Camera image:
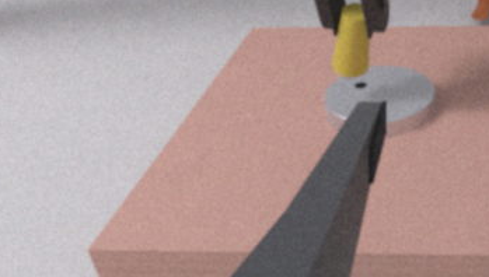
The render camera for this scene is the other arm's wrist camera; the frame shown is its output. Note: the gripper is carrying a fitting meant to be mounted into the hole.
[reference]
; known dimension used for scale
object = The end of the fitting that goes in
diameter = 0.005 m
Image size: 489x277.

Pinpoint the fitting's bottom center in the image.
(349, 76)

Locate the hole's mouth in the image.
(360, 85)

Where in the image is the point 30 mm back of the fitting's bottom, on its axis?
(355, 19)

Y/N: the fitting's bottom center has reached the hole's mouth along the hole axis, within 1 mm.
No

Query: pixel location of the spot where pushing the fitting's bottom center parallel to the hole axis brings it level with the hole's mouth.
(352, 100)

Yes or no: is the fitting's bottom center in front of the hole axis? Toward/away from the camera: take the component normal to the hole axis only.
Yes

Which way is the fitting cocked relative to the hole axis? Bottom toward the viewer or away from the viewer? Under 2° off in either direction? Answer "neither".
Away

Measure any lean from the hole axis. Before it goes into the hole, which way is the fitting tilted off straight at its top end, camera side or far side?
Camera side

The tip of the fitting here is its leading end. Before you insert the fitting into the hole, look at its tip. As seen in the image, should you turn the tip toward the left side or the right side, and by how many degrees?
The right side, 9 degrees
